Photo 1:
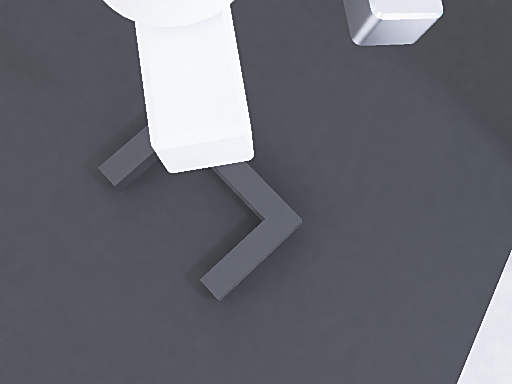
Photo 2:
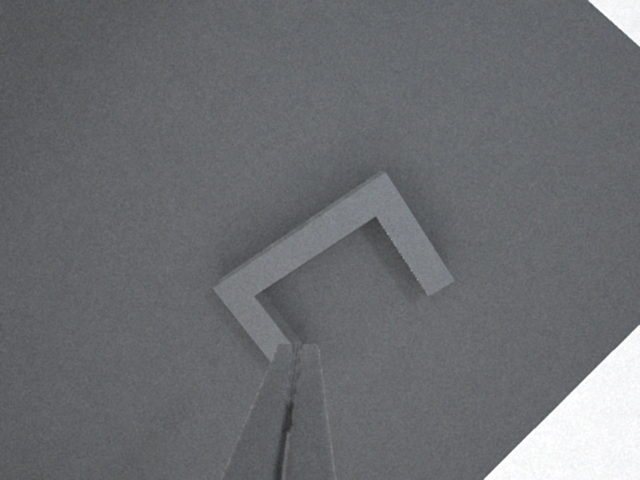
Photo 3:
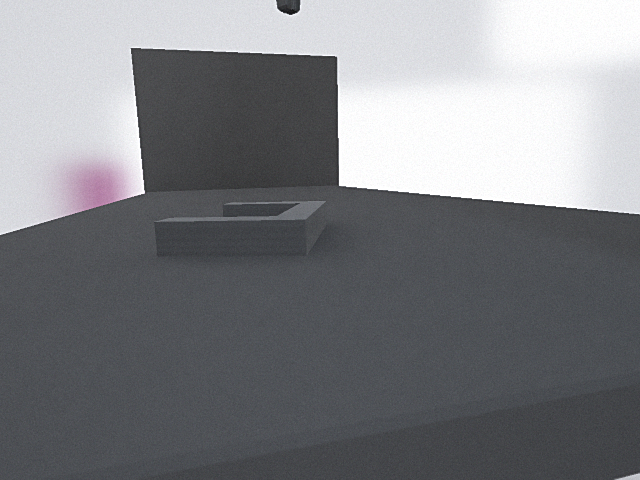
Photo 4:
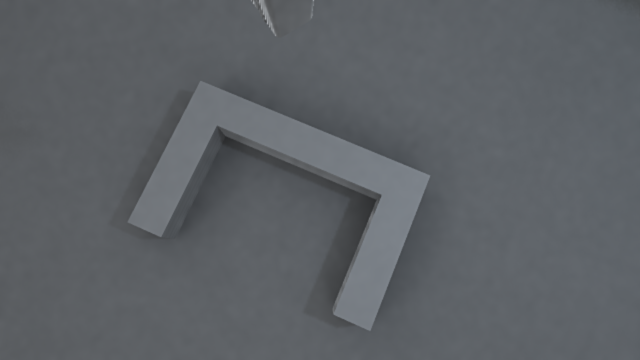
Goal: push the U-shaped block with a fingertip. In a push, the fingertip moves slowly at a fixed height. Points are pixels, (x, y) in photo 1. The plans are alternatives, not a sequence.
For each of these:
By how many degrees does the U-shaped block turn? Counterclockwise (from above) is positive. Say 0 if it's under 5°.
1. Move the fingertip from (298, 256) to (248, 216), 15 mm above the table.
0
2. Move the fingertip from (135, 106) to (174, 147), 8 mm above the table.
0
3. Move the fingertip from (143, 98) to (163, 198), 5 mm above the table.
24
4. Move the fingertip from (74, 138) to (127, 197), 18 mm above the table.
15
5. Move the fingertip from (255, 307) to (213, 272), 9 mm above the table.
-11
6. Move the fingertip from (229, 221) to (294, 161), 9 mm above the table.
32
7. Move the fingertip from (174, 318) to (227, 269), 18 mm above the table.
12
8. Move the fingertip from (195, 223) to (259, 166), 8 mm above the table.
14
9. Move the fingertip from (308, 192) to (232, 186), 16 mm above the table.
-13
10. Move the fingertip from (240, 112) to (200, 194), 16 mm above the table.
10
